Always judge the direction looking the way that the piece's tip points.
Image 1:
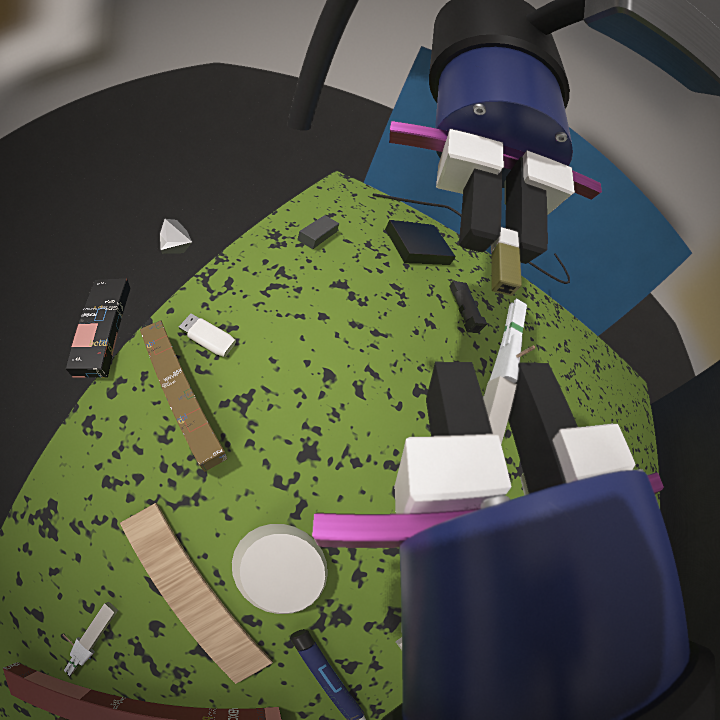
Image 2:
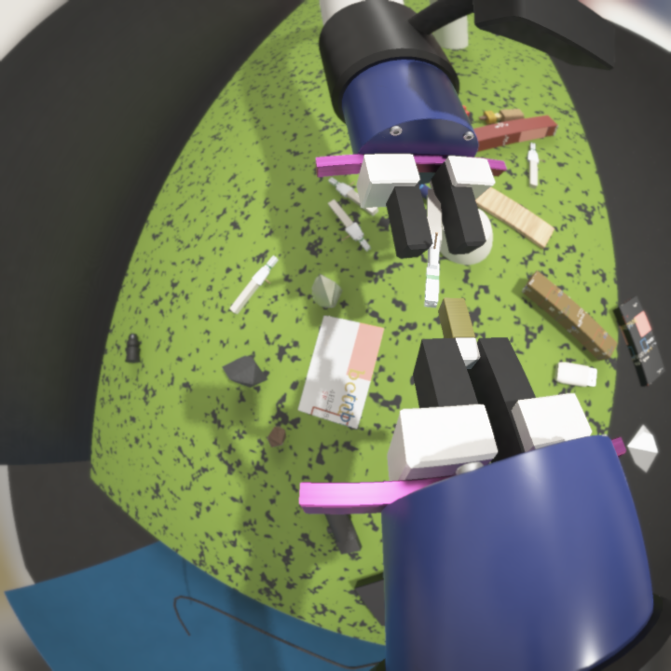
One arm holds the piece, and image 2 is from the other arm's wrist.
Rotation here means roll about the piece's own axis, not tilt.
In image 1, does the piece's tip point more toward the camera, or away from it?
away
